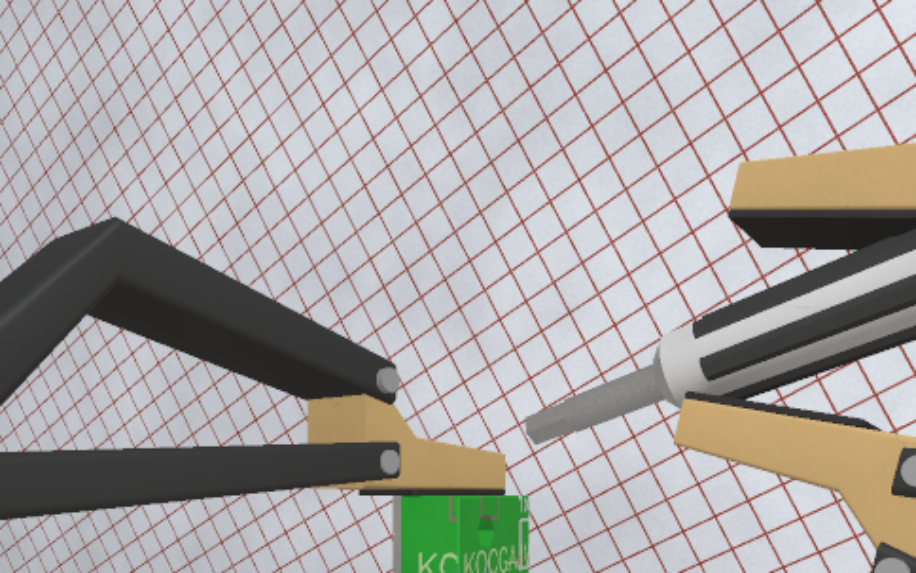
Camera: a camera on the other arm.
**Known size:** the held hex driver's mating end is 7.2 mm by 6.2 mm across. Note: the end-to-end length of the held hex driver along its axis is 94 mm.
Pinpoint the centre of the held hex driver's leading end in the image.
[533, 430]

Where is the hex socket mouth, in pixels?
[486, 531]

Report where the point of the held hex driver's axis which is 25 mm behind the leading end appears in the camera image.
[636, 390]

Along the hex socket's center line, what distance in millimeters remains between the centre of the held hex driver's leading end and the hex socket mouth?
11.7 mm

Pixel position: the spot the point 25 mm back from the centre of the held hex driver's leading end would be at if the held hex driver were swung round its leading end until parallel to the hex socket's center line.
[648, 426]

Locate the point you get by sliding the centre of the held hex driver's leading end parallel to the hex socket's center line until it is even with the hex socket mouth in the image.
[483, 432]

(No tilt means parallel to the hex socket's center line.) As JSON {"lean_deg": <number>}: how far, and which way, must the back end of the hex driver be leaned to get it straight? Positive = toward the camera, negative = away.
{"lean_deg": -10}

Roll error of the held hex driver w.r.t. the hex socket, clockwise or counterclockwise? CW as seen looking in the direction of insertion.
Counterclockwise

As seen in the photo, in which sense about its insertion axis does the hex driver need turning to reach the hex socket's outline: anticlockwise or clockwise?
clockwise

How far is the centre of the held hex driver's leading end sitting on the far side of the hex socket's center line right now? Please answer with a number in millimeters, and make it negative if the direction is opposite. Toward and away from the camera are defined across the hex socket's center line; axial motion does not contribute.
-0.8

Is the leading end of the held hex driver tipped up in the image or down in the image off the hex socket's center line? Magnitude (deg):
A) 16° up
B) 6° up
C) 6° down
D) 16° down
D
